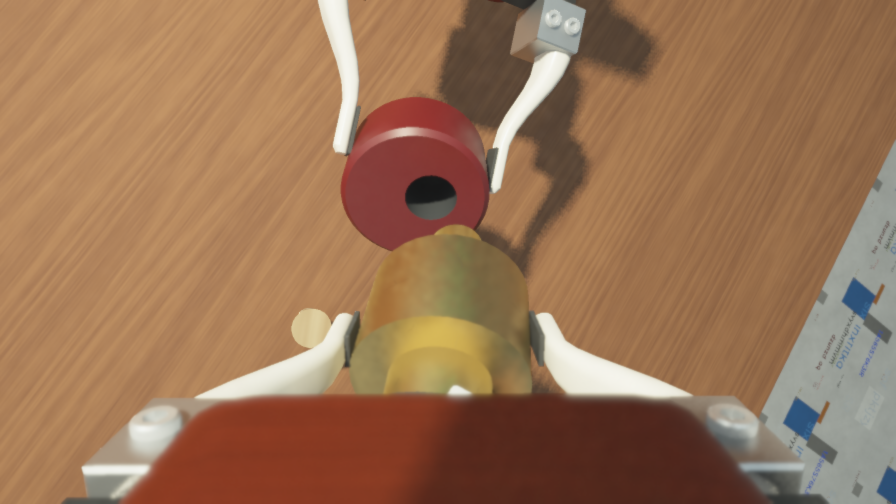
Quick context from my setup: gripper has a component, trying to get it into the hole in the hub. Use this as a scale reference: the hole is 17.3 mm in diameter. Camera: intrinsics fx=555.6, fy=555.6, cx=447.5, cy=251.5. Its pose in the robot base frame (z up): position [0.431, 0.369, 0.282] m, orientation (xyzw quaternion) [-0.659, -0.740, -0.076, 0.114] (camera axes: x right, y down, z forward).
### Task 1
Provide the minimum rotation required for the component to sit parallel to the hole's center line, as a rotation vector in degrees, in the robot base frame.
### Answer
[-4, -1, 3]
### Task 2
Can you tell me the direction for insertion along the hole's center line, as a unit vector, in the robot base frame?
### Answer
[-0.66, 0.13, -0.74]
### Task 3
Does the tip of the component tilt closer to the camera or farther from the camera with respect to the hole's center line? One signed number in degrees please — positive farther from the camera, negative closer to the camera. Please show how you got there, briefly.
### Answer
If it were straight, the component would be seen about 37° from end-on
It's seen about 36° from end-on
Its tail end leans 37 - 36 = 1° closer to the camera, so its tip points farther from the camera
Answer: 1
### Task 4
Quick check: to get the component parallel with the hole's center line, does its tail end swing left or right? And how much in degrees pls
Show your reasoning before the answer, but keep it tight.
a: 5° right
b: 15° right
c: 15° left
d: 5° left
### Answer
Tip at (457, 244)
50 mm back along its center line: (440, 376)
If it were straight, that would be at (461, 377)
The difference has a component of 21.0 px left
At about 4.47 px/mm, that's 21.0 / 4.47 = 4.7 mm
Its tail end leans asin(4.7 / 50) = 5° that way, so its tip points right
Answer: a
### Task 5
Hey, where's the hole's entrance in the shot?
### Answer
(430, 198)
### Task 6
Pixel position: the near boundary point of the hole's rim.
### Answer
(430, 175)
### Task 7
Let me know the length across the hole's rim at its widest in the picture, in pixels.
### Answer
52
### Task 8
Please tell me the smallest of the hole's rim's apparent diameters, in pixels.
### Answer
44
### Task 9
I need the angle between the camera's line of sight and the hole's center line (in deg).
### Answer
32
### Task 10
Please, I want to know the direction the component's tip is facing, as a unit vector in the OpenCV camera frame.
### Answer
[0.09, -0.60, 0.80]
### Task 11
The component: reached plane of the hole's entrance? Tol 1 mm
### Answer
no
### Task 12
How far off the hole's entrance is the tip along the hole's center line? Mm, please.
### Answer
25.2 mm
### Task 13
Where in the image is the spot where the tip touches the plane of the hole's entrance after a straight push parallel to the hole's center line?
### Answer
(455, 199)
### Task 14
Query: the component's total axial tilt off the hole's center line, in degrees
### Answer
5
